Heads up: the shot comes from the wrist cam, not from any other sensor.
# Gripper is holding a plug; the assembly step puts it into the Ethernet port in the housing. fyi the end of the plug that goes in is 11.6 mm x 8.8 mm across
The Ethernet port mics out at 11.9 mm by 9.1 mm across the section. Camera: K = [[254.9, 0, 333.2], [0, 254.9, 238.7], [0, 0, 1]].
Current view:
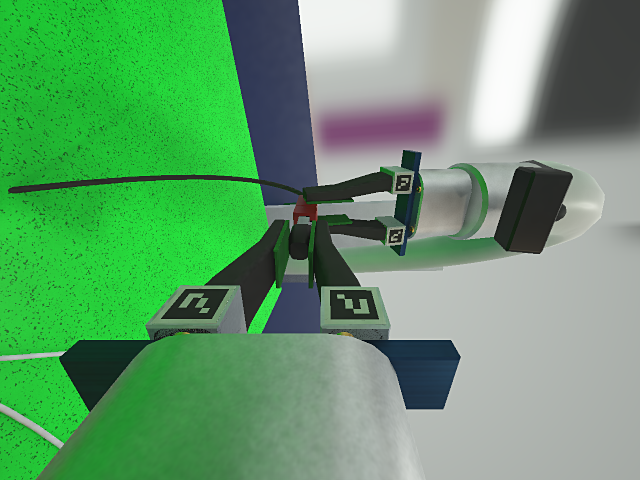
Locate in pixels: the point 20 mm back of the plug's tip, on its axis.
(301, 238)

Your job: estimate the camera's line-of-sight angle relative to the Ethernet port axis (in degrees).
22

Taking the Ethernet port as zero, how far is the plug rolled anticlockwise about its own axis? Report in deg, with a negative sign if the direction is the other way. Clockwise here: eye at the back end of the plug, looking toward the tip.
0

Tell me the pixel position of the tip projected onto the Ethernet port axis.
(303, 229)

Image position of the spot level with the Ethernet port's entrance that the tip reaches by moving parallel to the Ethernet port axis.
(305, 220)

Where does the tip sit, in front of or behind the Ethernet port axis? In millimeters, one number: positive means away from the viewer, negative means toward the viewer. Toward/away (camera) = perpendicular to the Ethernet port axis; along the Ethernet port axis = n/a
-2.8

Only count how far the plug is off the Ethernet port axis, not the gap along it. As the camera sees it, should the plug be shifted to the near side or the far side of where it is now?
the far side

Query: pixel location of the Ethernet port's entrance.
(304, 224)

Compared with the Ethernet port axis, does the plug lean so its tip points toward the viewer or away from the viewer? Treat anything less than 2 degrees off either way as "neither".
neither

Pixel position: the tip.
(304, 225)

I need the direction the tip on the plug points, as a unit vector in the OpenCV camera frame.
[-0.03, -0.42, 0.91]
